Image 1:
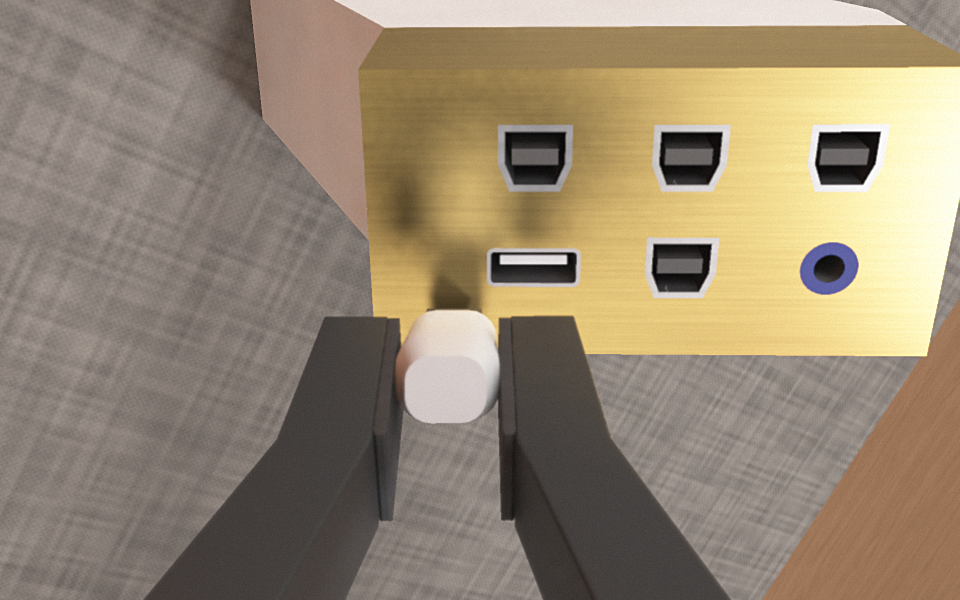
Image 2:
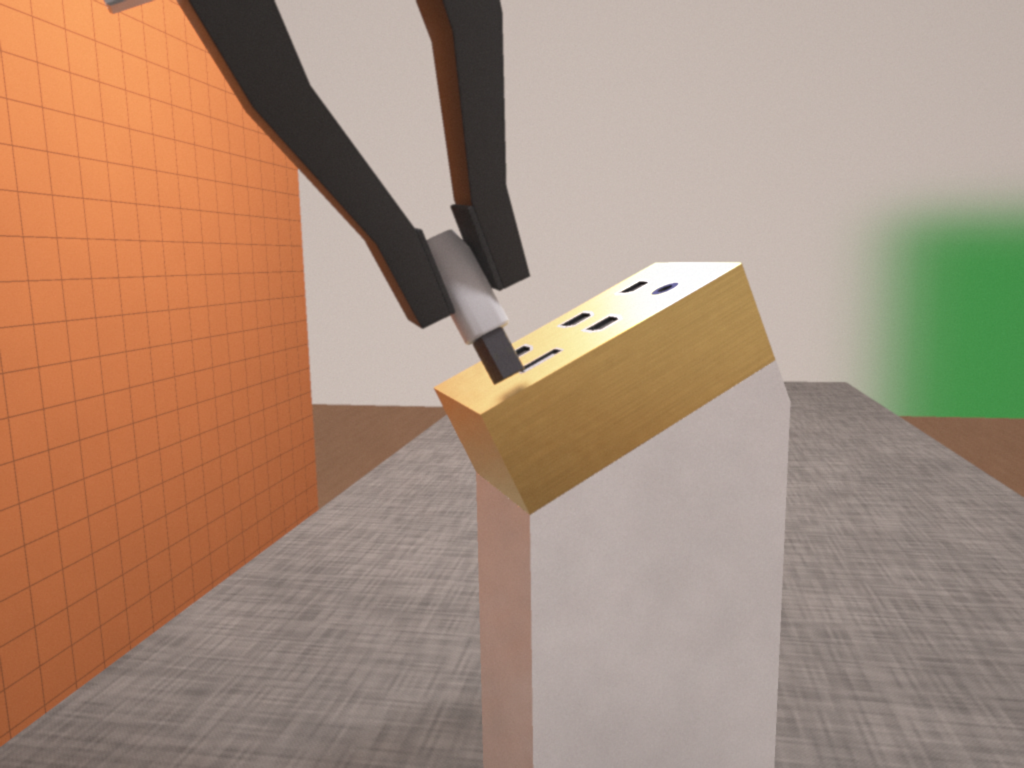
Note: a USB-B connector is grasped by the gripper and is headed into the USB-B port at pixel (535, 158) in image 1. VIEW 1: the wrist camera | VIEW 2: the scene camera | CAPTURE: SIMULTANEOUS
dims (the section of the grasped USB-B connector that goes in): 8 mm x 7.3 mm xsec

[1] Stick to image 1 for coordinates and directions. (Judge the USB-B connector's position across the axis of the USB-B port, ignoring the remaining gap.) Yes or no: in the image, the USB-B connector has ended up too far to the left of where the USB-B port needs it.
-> Yes
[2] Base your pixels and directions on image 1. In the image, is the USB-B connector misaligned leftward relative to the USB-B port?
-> Yes
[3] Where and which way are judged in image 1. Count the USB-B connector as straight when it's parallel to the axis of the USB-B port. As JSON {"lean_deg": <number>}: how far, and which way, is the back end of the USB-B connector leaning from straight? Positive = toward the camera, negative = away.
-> {"lean_deg": 19}
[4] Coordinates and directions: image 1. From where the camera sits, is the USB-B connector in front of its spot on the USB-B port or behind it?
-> behind
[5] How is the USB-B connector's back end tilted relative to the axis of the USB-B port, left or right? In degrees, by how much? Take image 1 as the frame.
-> Right, 1°
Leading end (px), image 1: (454,332)
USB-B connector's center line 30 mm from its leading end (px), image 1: (448,372)
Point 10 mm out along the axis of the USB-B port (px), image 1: (536,182)
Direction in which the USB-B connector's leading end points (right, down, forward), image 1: [0.00, -0.12, 0.99]
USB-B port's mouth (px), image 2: (516,353)
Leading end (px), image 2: (510,376)
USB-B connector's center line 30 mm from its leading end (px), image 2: (454,270)
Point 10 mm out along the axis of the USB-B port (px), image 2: (502,322)
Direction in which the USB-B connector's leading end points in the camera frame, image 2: [0.47, 0.88, -0.02]
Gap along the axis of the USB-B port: 0.30 cm
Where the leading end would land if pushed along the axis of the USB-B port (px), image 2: (515,386)
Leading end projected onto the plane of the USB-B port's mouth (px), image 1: (455,323)
